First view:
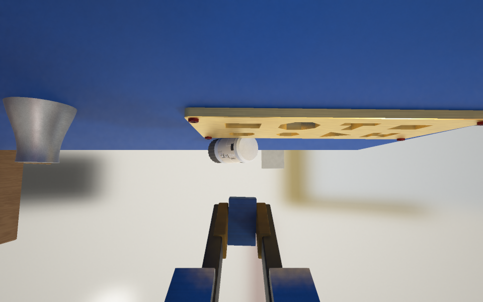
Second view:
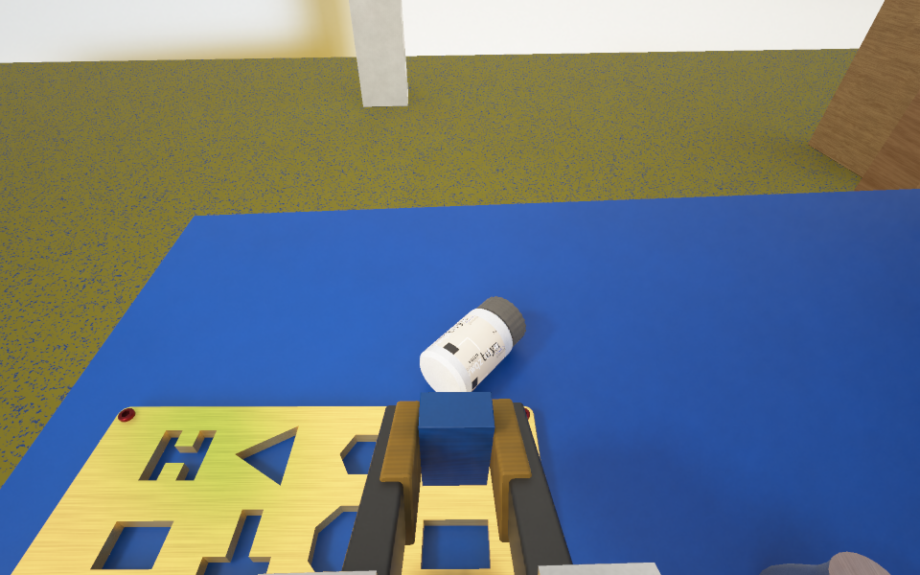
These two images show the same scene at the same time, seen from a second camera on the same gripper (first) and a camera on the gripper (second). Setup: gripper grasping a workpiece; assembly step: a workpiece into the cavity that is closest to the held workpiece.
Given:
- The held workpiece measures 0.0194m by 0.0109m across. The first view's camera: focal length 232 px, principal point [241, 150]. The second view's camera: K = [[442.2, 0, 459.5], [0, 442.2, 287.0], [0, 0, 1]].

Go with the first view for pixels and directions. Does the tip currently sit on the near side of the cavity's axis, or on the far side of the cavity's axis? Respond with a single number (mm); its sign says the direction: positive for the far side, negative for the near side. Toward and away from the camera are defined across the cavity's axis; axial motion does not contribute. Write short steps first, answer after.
The first view: tip at [242, 197], cavity at [242, 125]
The second view: tip at [454, 468], cavity at [455, 543]
Let g be the gap along the axis, d the offset away from the first view's camera, and s the offset to the right in the first view
s ≈ 0.2 mm
In the first view it looks 51.2 mm out along the axis: 0.98 g + 0.2 d = 51.2
In the second view it looks 20.0 mm out along the axis: 0.33 g + 0.94 d - 0.01 s = 20.0
Solving: g = 51.6 mm, d = 3.2 mm
=> 3.2
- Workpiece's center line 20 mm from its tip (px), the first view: [241, 226]
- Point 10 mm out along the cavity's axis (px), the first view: [242, 139]
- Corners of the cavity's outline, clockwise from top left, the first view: [224, 123], [261, 123], [259, 128], [225, 128]
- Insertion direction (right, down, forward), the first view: [0.01, -1.00, 0.09]
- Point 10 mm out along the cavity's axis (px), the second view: [455, 533]
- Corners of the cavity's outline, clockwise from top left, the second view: [423, 519], [488, 519], [490, 568], [420, 569]
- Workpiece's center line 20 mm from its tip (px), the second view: [455, 433]
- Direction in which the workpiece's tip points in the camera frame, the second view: [-0.03, 0.76, 0.65]
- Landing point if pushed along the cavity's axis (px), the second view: [455, 534]
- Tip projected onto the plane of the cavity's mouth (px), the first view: [243, 126]
